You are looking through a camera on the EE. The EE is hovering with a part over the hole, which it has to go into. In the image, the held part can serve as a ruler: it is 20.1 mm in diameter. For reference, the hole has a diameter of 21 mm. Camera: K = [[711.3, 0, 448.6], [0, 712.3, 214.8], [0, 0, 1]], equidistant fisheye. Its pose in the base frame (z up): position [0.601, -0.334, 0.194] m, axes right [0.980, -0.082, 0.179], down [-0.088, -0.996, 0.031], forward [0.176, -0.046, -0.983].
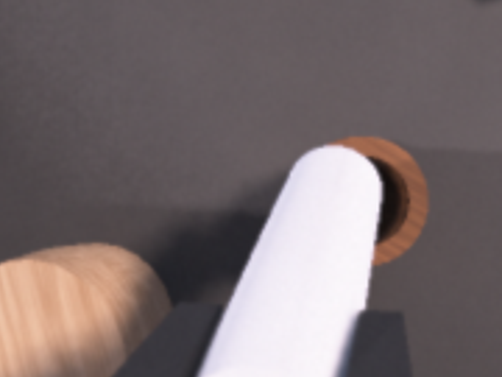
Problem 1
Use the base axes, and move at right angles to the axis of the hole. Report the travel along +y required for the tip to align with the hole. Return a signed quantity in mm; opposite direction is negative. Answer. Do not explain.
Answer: -3.0

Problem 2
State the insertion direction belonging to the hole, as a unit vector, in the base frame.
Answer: [0.00, 0.00, -1.00]

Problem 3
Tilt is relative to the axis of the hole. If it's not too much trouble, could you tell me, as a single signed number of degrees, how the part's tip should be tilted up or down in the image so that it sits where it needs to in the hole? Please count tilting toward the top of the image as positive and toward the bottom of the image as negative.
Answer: -23°

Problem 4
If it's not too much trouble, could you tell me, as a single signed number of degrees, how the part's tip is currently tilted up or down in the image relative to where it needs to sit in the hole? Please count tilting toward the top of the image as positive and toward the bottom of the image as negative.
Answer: +23°

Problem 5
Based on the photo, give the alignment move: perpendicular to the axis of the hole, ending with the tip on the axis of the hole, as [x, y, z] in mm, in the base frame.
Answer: [6.9, -3.0, 0.0]

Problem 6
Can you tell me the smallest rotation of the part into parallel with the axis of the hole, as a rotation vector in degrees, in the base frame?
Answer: [-22, 10, 0]

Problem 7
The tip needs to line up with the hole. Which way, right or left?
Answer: Right

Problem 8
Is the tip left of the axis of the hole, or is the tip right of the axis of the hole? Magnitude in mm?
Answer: 7.1 mm left

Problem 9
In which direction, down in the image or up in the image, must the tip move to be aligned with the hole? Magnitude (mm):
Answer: 2.4 mm down

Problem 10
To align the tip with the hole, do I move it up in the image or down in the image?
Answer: Down

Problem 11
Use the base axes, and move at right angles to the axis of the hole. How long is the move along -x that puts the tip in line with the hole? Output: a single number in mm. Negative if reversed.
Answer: -6.9

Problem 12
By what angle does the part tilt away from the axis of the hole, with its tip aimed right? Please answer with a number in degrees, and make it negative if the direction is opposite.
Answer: 8

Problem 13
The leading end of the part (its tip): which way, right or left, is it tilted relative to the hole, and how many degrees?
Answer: Right, 8°
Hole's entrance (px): (364, 201)
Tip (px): (334, 190)
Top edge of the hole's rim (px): (364, 156)
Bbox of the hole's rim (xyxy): [319, 156, 409, 246]
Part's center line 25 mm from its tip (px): (318, 243)
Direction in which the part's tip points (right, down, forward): [-0.03, -0.41, 0.91]
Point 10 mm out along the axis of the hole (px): (367, 202)
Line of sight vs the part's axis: 24 degrees

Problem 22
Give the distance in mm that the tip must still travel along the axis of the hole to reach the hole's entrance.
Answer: Hard to tell from nearly end-on: probably 8 to 25 mm. A look from the side would help.
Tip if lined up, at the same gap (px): (367, 202)
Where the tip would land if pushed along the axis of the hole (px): (333, 190)
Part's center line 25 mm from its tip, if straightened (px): (337, 190)
